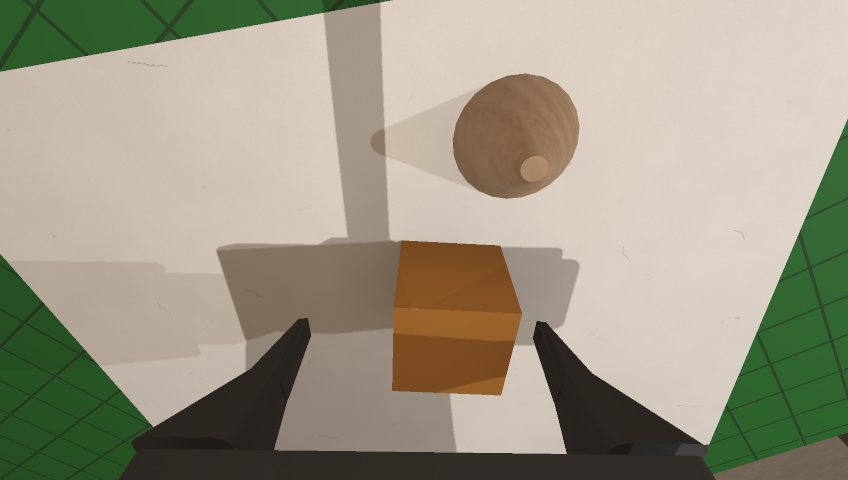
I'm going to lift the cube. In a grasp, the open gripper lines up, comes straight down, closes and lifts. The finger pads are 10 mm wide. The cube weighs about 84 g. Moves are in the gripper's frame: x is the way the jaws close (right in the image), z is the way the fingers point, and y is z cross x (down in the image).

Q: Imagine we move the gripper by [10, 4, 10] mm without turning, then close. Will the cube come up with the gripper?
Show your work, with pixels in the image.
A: Open fingertips: [339, 317] and [549, 320]
Their height above the table: 22 mm
Way in: clear.
The fingers overlap it by 24 mm from their tips.
Width at the pads: 45 mm
Once gripped, the pads press on it head-on.
Weight: about 84 g
Center of mass: [449, 314], 3 mm horizontally from the middle of where it's gripped
The pads can hold that.
Answer: Yes.

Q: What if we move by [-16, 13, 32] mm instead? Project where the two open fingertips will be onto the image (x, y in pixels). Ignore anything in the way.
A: [298, 299] and [483, 302]

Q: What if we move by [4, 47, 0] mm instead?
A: [332, 398] and [526, 401]

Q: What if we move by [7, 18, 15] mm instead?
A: [338, 331] and [535, 334]

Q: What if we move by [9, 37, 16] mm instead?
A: [346, 358] and [532, 361]

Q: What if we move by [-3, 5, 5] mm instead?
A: [306, 326] and [522, 329]

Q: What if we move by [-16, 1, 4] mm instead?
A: [274, 321] and [494, 324]
